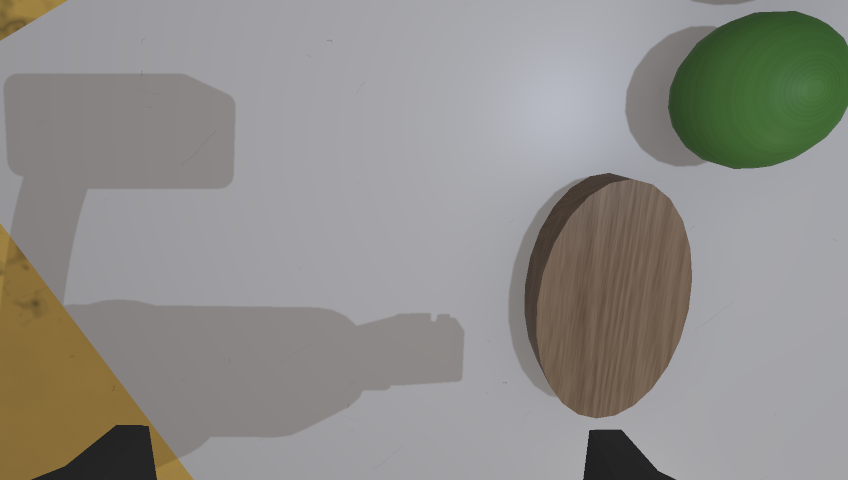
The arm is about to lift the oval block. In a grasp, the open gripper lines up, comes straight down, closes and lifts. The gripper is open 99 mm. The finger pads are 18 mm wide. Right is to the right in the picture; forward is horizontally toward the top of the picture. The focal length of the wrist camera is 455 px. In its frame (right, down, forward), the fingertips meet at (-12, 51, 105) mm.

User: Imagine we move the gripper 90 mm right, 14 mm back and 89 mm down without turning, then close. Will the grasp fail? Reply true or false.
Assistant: false

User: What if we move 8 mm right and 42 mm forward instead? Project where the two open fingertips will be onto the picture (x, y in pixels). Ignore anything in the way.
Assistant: (162, 283) and (640, 290)

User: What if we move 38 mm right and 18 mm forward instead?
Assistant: (315, 389) and (760, 394)

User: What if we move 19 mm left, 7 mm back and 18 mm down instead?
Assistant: (124, 433) and (489, 436)

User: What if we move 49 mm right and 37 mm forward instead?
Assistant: (364, 307) and (831, 313)

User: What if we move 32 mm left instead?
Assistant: (12, 458) and (446, 462)
